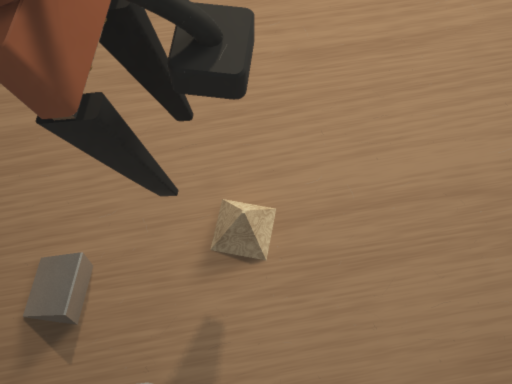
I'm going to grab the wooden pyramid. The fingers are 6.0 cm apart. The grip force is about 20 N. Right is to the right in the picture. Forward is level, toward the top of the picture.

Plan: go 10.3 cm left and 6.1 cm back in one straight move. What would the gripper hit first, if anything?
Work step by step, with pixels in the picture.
Path of the gripper's tip: (178, 154) to (27, 229)
Height above the table: 14.5 cm to 14.5 cm
Nothing is in the way.
Answer: Nothing
